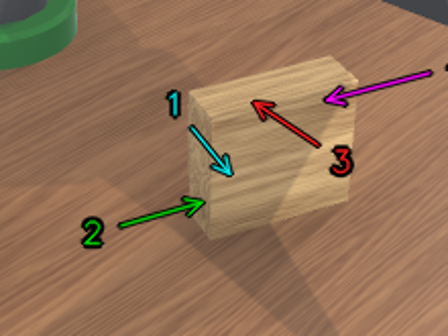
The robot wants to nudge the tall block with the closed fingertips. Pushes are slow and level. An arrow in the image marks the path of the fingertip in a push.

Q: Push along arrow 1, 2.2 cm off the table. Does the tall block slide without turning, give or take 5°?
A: No
